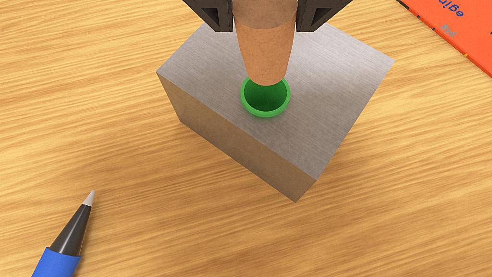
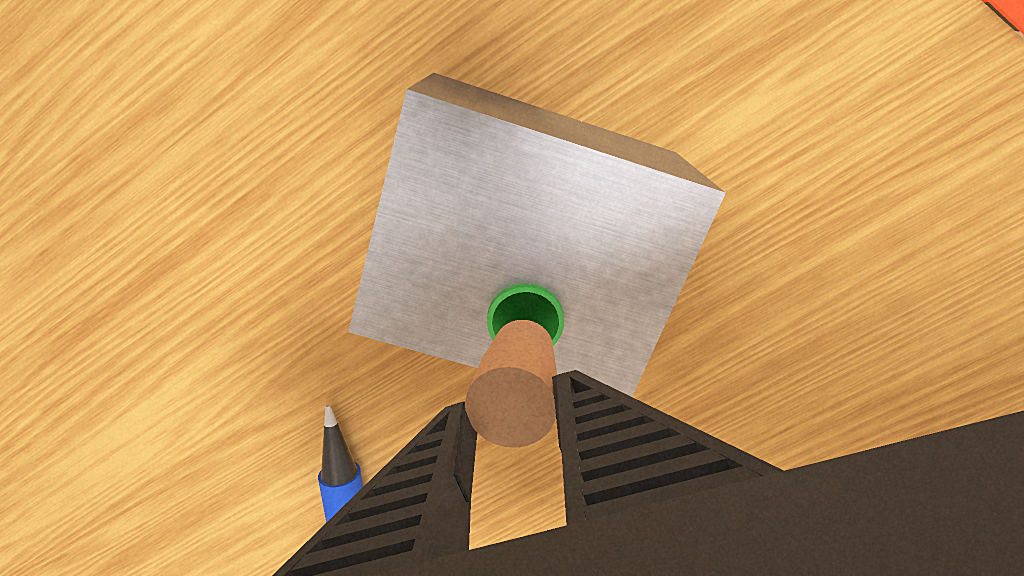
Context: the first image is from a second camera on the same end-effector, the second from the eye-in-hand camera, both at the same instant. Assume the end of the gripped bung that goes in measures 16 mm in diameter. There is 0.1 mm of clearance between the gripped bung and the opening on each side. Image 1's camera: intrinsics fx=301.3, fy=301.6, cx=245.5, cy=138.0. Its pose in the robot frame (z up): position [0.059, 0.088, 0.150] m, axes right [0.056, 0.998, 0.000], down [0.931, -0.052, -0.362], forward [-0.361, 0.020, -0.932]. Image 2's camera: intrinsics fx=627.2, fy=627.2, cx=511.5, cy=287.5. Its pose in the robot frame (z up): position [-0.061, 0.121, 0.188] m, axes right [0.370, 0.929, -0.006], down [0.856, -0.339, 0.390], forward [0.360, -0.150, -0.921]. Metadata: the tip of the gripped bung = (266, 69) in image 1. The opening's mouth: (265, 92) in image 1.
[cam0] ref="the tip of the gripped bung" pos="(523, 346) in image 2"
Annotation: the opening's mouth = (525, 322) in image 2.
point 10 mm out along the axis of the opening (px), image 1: (267, 77)
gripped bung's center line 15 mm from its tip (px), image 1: (265, 36)
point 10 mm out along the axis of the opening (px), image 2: (526, 341)
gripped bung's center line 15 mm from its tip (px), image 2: (516, 379)
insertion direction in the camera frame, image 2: [0.01, -0.39, 0.92]
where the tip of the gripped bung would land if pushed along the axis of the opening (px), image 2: (523, 320)
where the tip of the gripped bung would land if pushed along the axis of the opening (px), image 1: (264, 90)

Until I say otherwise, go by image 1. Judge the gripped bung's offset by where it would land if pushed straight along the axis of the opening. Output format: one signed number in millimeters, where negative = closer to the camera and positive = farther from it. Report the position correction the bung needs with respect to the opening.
-0.8

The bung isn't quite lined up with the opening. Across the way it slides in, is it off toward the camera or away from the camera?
away

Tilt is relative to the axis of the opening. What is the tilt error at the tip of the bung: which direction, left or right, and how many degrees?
Right, 5°

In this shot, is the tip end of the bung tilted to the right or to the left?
It's tilted to the right.

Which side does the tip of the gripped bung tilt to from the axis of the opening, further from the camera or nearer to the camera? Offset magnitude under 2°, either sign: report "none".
nearer

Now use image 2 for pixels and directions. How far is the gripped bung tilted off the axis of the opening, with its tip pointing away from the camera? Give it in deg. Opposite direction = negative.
3

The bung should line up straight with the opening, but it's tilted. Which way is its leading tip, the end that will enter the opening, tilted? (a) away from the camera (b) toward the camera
a

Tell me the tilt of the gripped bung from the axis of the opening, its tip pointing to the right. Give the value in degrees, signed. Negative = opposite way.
6

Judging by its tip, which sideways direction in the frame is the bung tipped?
Right

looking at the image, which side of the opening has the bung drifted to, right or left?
left

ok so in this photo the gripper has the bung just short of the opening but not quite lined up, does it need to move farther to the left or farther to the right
farther to the right
